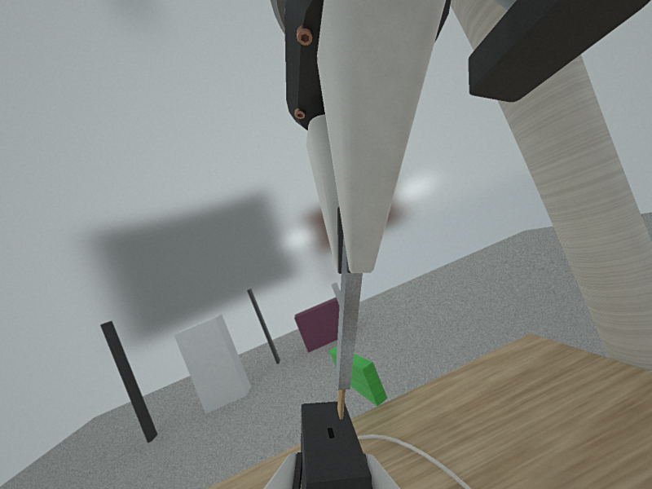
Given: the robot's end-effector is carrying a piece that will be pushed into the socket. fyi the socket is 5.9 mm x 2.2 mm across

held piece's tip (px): (340, 413)
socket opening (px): (330, 432)
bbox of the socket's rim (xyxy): [327, 427, 334, 438]
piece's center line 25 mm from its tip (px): (344, 361)
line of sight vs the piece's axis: 43 degrees
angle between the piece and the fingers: 19 degrees
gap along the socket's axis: 7.4 mm
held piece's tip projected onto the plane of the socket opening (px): (340, 432)
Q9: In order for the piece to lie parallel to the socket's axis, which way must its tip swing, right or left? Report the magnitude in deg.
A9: 3 degrees right
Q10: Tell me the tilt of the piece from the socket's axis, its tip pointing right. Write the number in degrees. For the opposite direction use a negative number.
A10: -3
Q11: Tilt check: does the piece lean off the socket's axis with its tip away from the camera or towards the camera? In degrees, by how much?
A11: 15 degrees away
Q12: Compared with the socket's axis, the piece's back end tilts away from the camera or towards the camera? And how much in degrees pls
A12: 15 degrees towards
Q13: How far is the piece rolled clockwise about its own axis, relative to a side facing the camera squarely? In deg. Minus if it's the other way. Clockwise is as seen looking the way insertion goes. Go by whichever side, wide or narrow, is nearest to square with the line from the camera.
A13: -16
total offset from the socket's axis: 3.8 mm
